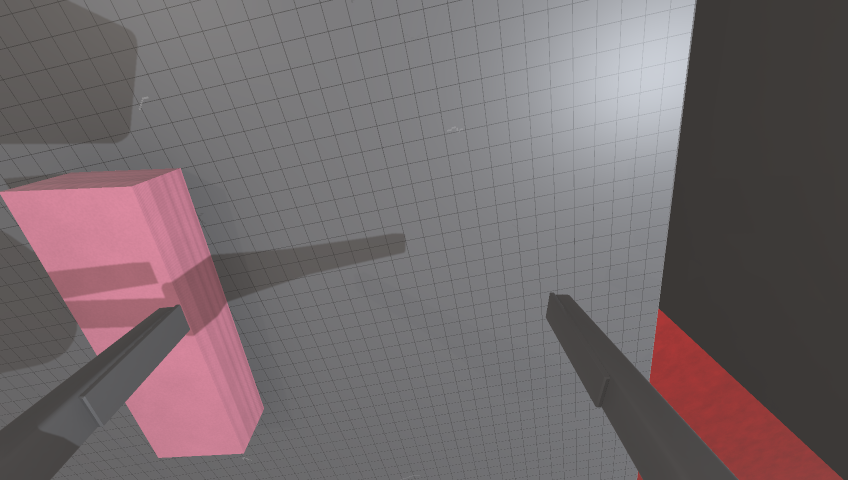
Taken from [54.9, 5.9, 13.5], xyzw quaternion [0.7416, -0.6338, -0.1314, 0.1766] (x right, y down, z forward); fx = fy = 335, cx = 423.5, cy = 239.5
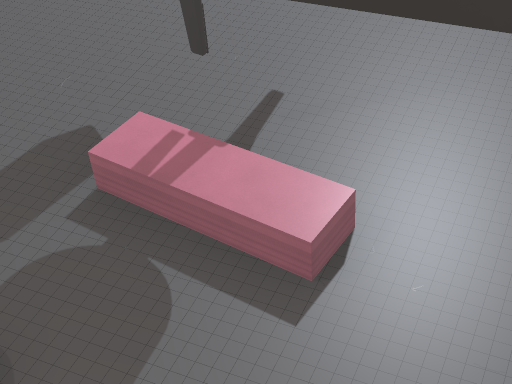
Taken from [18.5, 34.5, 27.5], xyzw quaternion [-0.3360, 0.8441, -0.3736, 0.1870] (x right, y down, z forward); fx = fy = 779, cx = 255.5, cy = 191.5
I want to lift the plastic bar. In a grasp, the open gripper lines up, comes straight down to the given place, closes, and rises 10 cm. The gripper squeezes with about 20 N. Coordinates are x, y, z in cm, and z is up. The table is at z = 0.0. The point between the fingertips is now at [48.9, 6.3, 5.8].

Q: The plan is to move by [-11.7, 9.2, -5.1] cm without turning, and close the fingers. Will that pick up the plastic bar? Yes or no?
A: Yes

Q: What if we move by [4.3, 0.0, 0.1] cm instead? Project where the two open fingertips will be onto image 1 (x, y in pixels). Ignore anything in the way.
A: [156, 164] and [609, 152]

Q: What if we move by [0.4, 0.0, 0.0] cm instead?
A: [183, 303] and [552, 291]

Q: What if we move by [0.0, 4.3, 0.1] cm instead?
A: [8, 301] and [395, 289]

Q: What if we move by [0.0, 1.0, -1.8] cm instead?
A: [186, 278] and [498, 268]
